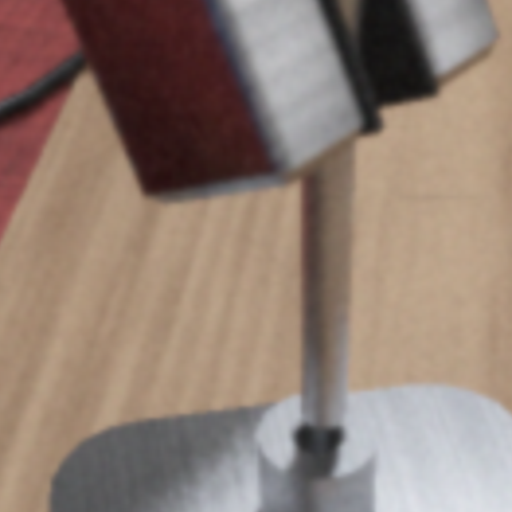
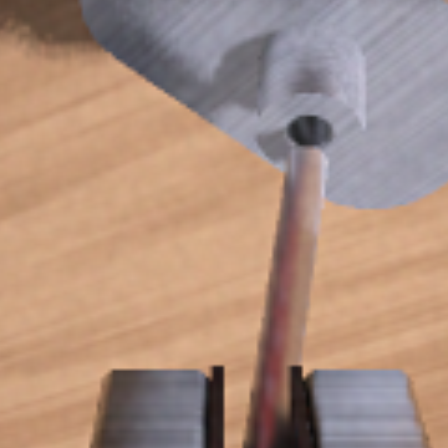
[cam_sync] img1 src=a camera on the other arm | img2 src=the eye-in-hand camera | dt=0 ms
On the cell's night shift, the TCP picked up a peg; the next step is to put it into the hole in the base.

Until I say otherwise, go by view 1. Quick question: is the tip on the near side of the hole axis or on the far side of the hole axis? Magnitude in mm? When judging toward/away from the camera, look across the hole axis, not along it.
Near side, 0.4 mm

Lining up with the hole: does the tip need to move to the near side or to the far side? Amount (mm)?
Far side, 0.4 mm

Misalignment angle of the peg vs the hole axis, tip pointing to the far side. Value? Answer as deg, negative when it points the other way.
+5

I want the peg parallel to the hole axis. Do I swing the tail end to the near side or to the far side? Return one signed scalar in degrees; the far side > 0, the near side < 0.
+5

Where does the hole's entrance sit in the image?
(318, 434)

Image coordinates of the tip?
(323, 410)

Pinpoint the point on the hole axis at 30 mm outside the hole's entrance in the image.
(323, 150)

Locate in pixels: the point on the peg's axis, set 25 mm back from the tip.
(327, 190)

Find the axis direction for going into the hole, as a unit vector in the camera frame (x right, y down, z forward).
[0.00, 0.78, 0.62]

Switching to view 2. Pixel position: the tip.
(307, 161)

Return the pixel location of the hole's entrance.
(308, 133)

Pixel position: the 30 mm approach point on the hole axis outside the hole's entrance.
(298, 377)

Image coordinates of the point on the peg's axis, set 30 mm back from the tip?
(270, 420)

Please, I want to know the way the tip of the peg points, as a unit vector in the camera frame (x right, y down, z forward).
[0.14, -0.80, 0.58]

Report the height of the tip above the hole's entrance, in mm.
3.2 mm

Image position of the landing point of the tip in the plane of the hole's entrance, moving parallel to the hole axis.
(308, 138)

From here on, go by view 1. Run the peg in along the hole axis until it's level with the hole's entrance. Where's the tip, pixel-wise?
(323, 437)
